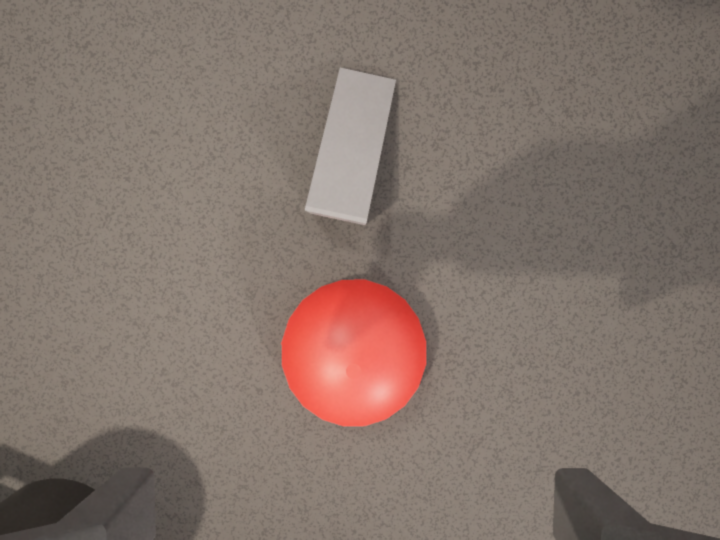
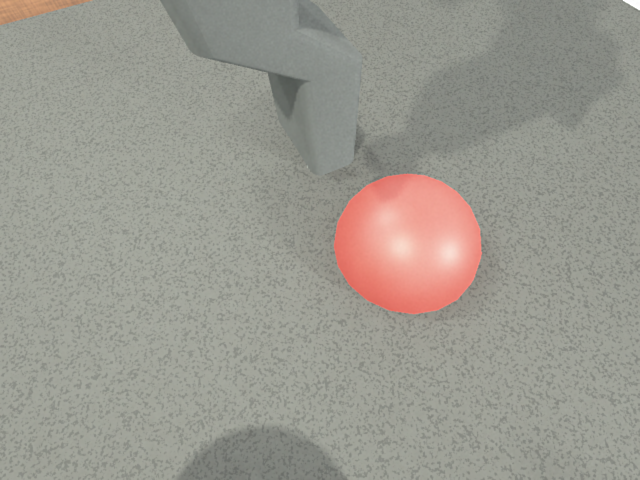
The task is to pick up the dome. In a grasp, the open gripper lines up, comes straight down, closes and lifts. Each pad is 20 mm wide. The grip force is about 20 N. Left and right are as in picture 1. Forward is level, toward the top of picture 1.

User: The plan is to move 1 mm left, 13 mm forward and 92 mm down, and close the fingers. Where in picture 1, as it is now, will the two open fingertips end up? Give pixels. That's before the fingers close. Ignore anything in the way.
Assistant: (238, 361) and (466, 362)

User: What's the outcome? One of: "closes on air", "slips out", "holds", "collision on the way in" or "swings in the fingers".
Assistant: slips out

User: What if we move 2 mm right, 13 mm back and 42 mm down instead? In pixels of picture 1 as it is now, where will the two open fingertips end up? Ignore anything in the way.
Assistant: (212, 470) and (507, 470)

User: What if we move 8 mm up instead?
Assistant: (140, 523) and (567, 523)

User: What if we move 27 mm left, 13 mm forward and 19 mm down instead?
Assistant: (90, 425) and (438, 426)

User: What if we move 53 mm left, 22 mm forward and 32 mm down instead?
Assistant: (35, 382) and (354, 383)

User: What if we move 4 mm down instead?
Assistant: (161, 495) and (547, 495)

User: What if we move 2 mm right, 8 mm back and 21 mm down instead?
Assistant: (191, 489) and (531, 489)

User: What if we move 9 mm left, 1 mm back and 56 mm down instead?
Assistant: (196, 422) and (468, 422)

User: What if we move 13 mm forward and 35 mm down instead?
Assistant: (199, 405) and (510, 406)
